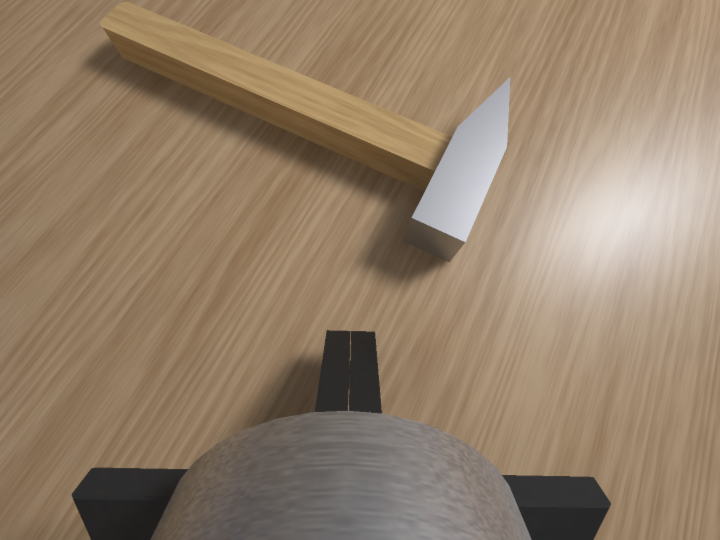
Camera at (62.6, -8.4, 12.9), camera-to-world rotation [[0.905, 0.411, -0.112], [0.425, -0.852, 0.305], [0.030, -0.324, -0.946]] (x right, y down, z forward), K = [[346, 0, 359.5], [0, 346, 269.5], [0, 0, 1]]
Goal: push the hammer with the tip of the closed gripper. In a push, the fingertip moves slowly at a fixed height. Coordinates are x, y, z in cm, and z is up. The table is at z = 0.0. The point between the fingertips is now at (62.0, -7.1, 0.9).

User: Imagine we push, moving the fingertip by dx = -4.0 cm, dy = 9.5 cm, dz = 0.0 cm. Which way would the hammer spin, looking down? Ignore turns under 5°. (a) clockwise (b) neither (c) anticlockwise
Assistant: a

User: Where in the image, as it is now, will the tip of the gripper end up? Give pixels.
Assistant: (361, 107)

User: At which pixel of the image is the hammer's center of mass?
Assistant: (436, 166)

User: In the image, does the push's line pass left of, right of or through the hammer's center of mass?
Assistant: Left of it

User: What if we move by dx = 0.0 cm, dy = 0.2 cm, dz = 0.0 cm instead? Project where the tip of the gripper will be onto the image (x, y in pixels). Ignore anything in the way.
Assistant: (352, 341)

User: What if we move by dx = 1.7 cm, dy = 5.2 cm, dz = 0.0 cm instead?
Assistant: (448, 241)

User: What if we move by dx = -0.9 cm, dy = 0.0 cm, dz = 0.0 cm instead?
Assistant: (327, 334)

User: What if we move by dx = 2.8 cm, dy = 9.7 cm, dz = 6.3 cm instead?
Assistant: (622, 6)
